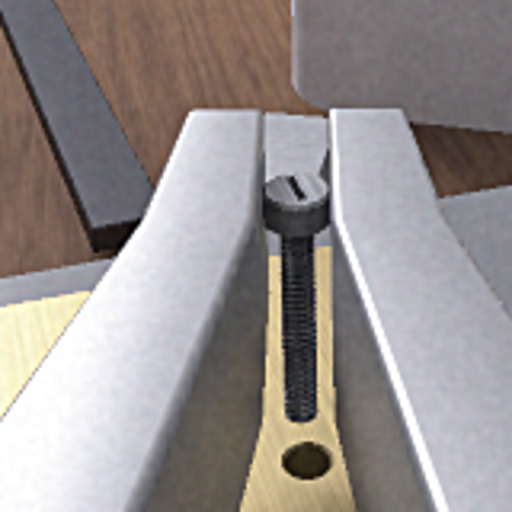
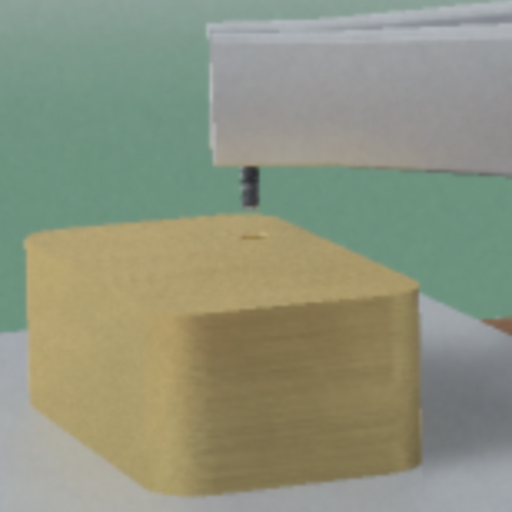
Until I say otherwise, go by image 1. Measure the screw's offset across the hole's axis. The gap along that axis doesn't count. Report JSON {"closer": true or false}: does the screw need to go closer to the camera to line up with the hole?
{"closer": true}
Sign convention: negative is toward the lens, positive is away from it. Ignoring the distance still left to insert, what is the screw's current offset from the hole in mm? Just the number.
0.7
